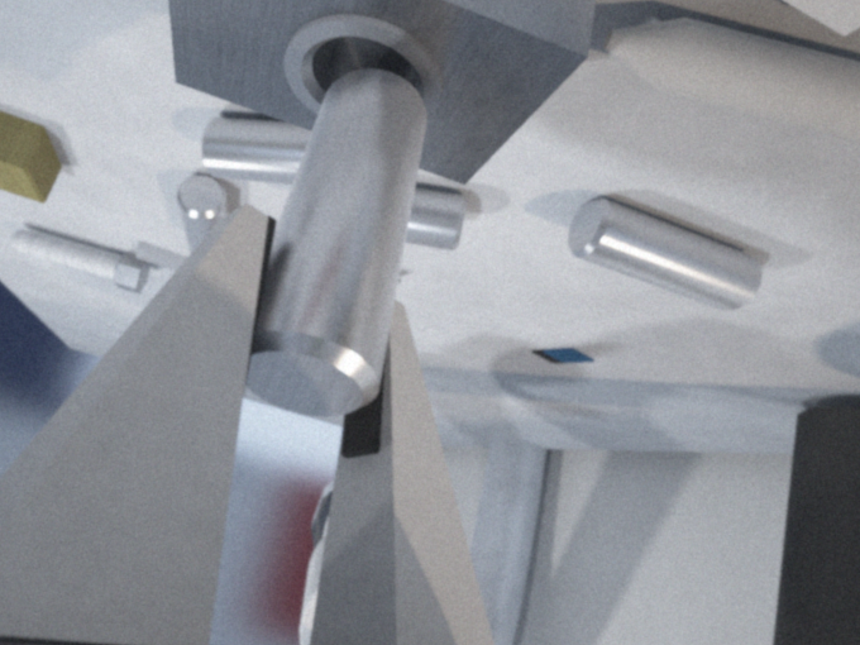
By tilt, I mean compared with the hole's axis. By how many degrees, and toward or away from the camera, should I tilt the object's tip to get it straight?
18 degrees, toward the camera.
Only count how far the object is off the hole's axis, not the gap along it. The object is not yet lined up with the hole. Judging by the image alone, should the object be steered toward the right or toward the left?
Toward the left
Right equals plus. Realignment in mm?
-5 mm
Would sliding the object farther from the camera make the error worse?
Yes
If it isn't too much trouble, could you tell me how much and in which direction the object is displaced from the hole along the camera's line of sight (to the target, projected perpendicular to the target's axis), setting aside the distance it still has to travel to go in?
2 mm away from the camera
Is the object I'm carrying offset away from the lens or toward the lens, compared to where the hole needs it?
It's offset away from the lens.
